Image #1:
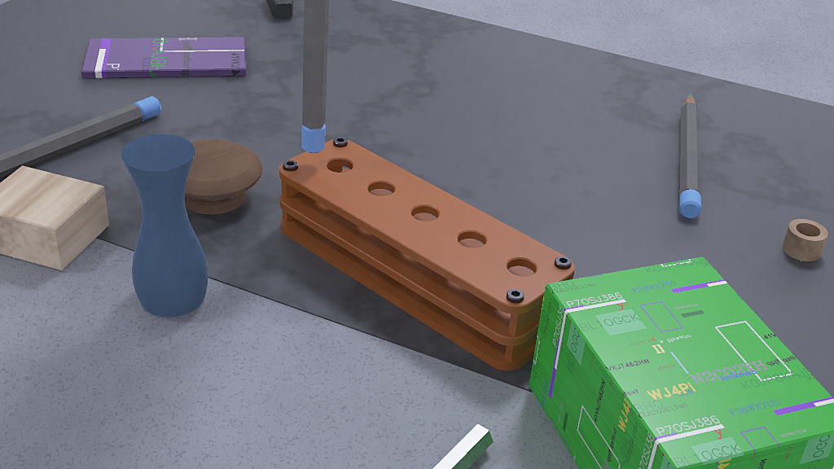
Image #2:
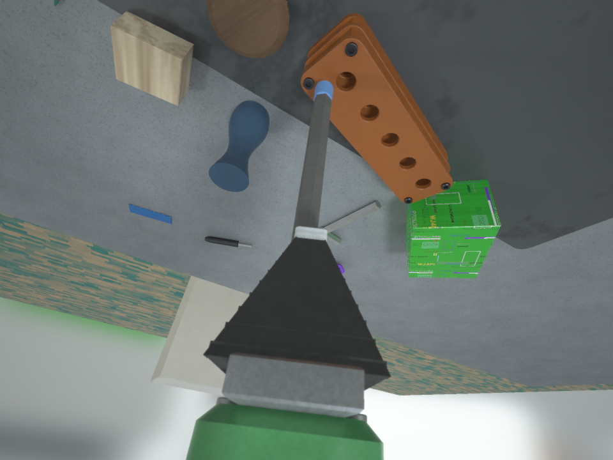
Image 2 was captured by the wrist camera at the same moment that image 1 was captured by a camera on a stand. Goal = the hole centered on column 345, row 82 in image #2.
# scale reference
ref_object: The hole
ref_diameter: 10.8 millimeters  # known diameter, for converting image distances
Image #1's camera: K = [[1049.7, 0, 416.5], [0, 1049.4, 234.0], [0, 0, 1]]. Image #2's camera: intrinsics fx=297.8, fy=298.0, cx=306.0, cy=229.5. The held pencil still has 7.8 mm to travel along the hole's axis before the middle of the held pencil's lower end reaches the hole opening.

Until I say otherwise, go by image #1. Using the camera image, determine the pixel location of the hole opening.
(339, 165)
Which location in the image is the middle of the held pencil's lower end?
(313, 148)
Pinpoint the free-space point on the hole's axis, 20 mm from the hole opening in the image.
(340, 122)
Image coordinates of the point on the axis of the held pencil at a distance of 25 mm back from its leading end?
(314, 94)
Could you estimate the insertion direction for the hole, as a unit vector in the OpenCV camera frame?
[-0.06, 0.82, 0.58]
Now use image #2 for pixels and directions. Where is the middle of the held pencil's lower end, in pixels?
(324, 88)
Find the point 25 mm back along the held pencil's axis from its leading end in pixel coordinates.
(320, 117)
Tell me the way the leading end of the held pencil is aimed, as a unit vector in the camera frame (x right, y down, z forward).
[0.11, -0.84, 0.54]
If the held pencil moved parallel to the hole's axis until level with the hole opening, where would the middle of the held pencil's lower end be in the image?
(325, 80)
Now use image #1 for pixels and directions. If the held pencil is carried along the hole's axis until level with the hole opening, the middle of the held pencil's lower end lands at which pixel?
(313, 164)
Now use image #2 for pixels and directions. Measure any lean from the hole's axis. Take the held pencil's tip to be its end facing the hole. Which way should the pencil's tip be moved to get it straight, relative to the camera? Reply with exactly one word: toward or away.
away
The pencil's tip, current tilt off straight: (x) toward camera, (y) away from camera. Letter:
x
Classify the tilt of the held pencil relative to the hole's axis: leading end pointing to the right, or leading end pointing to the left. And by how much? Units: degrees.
1° left
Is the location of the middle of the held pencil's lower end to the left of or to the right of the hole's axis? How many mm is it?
11.0 mm left
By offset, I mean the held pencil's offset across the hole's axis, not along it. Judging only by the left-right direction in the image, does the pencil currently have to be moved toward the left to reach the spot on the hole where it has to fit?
No
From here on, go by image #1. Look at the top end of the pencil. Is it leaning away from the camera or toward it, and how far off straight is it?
Toward the camera, 2 degrees
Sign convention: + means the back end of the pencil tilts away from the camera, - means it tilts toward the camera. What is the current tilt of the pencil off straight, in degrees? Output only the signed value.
-2
